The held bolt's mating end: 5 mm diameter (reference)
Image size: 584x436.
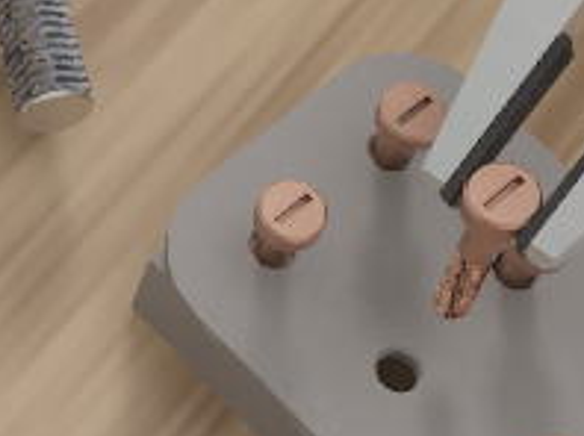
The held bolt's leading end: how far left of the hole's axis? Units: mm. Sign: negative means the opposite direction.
-6
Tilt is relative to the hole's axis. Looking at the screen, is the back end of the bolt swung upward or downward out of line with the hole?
upward
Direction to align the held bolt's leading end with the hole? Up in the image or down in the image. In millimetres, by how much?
down, 7 mm
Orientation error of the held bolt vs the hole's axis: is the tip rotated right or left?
right
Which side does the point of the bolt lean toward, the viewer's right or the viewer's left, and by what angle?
The viewer's right, 5.8°
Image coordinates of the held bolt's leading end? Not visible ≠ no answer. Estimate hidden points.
x=450, y=305
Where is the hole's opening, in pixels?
x=399, y=370
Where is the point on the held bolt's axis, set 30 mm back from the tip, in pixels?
x=503, y=193
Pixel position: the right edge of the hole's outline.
x=421, y=370
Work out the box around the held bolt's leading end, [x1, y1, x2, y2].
[432, 289, 469, 321]
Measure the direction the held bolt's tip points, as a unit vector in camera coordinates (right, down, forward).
[0.03, 0.44, 0.90]
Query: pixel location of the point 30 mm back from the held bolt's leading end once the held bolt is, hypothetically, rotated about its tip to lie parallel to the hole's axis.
x=530, y=203
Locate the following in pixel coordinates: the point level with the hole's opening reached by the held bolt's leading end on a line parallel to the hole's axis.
x=438, y=321
